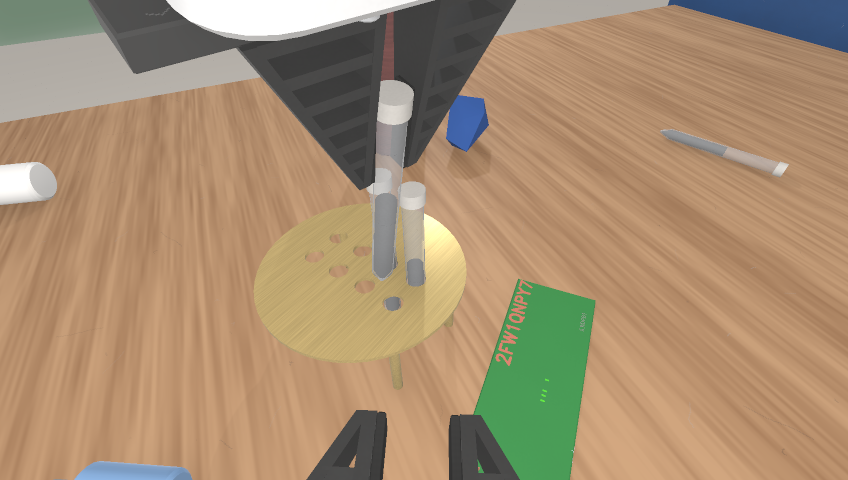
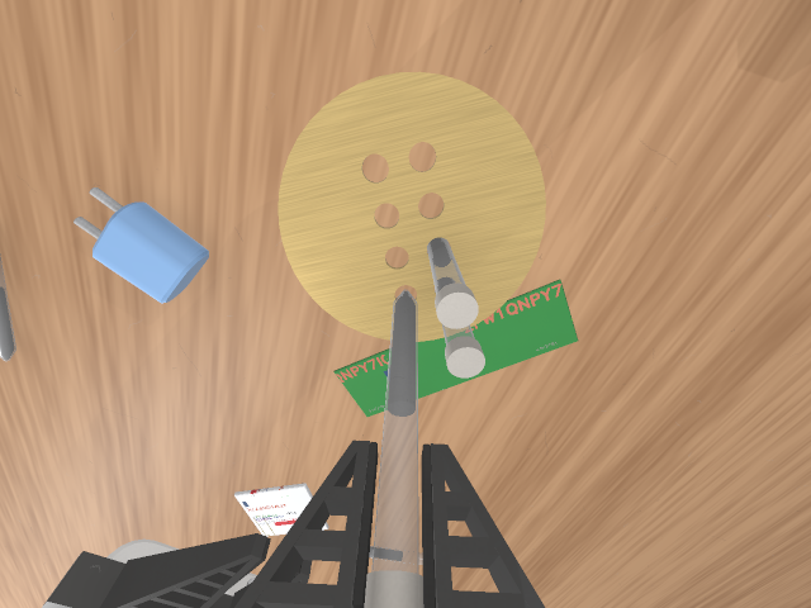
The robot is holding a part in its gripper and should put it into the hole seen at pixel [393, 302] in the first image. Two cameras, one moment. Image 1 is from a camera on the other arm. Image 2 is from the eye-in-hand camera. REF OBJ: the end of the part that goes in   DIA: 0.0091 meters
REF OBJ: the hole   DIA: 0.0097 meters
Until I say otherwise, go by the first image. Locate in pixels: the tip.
[381, 278]
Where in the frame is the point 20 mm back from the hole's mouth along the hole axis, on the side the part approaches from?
[389, 272]
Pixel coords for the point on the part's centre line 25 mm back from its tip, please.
[383, 246]
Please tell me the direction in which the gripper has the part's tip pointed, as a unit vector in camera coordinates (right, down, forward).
[-0.11, 0.57, 0.81]
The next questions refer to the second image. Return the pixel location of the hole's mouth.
[405, 295]
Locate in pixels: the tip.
[405, 291]
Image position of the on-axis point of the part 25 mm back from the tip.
[404, 338]
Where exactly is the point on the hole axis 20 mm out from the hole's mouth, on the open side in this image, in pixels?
[406, 318]
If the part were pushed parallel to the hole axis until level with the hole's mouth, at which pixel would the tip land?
[405, 281]
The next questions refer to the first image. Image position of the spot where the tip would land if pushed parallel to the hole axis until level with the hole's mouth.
[383, 293]
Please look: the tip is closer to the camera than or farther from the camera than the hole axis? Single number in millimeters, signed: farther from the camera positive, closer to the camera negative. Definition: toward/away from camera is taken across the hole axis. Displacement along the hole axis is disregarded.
6
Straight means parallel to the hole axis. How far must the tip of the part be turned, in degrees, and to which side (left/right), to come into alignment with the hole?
6 degrees, right
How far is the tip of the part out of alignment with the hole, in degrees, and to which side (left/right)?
6 degrees, left
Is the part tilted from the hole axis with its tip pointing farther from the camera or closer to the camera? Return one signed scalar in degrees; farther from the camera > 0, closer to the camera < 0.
12
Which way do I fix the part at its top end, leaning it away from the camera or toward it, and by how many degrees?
Away from the camera, 12°
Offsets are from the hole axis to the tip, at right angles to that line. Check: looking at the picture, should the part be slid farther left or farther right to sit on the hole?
Farther right
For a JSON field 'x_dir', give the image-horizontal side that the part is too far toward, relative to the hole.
left
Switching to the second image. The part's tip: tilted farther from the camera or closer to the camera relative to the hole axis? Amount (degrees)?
13° closer
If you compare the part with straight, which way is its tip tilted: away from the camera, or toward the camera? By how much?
Toward the camera, 13 degrees
